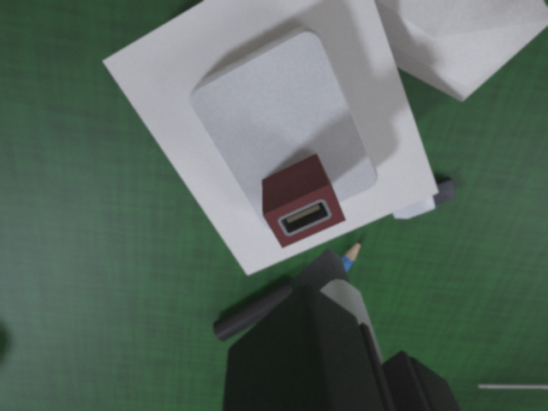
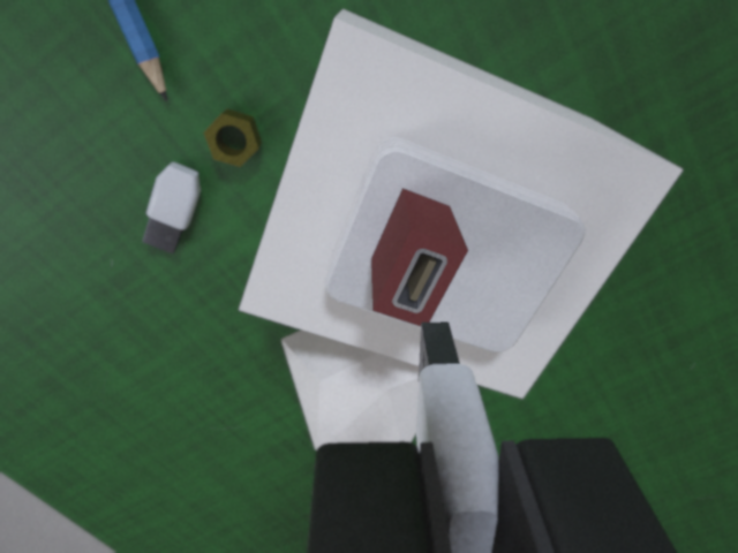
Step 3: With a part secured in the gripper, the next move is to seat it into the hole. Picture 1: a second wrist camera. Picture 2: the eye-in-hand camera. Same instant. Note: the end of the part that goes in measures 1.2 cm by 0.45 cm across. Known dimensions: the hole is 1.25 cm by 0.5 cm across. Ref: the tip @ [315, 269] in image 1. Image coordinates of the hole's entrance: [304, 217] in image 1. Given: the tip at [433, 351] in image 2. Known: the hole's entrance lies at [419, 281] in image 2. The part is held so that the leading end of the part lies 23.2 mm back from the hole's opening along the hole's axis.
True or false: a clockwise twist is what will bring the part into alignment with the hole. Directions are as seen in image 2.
True

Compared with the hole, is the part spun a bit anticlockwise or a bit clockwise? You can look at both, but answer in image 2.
anticlockwise

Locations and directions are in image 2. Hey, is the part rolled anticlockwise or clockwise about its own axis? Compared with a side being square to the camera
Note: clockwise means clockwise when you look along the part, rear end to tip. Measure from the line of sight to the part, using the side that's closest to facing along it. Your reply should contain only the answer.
clockwise
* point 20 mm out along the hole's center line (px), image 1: [313, 260]
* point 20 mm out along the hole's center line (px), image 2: [430, 339]
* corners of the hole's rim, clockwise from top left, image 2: [420, 251], [443, 259], [417, 309], [395, 302]
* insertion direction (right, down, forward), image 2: [-0.01, -0.48, 0.88]
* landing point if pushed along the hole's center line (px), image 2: [419, 281]
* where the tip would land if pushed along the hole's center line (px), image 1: [304, 218]
